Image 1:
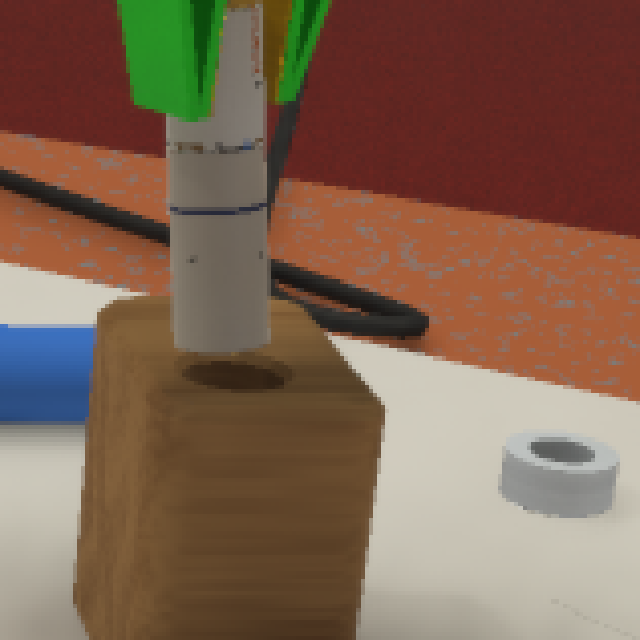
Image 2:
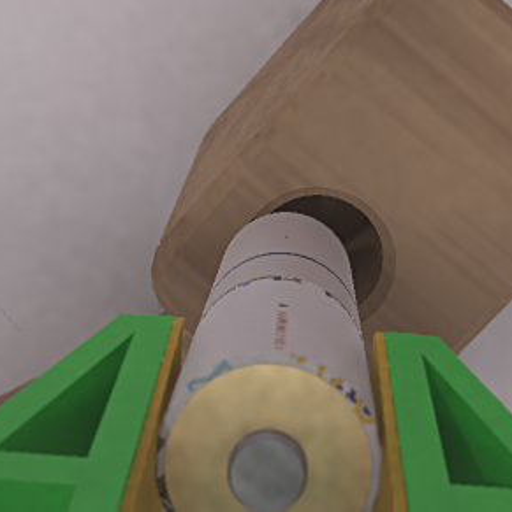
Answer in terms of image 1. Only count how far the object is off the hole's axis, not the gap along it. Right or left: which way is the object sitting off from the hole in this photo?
left
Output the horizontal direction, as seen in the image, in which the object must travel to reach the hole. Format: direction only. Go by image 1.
right
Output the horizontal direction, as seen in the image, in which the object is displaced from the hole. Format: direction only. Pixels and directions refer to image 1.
left
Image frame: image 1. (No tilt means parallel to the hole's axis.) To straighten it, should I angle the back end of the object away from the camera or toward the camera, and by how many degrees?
Toward the camera, 6 degrees
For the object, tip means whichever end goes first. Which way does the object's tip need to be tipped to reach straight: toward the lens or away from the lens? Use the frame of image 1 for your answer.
Away from the lens, by 6°.
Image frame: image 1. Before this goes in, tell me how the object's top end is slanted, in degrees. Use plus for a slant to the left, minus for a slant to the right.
+7°
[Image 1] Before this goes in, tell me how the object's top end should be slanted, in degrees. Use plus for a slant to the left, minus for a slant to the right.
-7°
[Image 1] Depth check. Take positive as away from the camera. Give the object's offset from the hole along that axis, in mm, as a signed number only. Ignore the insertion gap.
-2.7
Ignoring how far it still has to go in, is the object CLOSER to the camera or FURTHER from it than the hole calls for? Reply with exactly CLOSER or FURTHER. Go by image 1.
CLOSER
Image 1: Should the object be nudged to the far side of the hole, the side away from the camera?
Yes
